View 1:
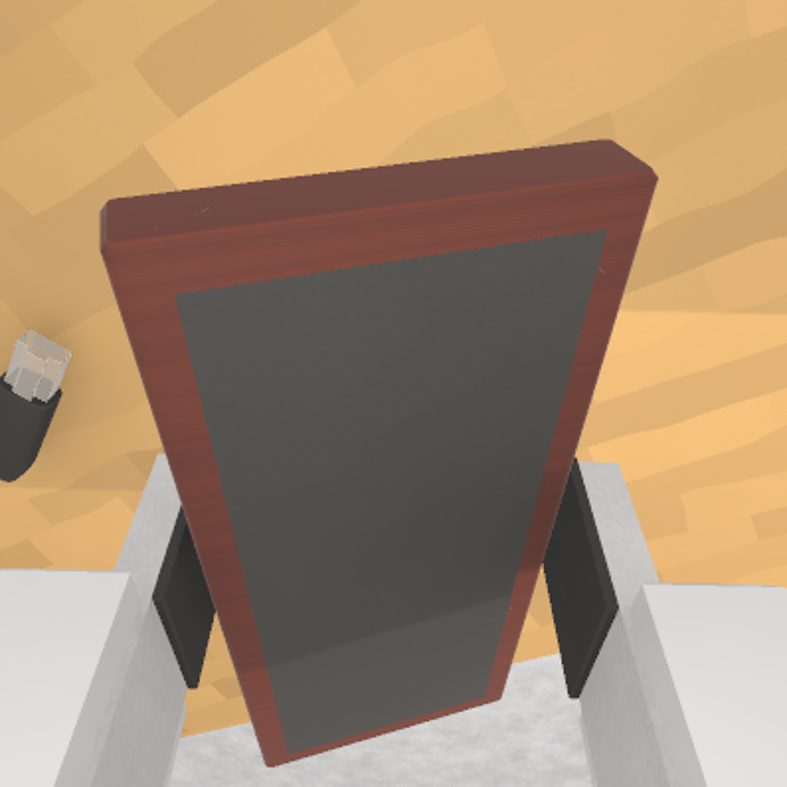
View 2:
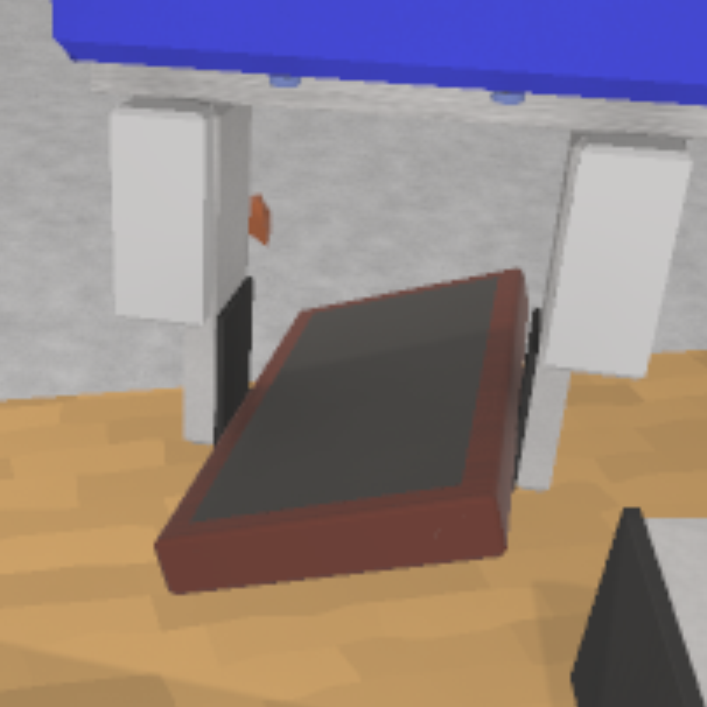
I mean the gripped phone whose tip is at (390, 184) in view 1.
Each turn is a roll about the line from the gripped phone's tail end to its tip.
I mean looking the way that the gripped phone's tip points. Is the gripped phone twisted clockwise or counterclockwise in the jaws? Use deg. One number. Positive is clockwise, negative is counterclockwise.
18
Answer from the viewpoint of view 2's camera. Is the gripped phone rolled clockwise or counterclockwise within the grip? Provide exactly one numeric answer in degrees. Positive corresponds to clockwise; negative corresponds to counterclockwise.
-18
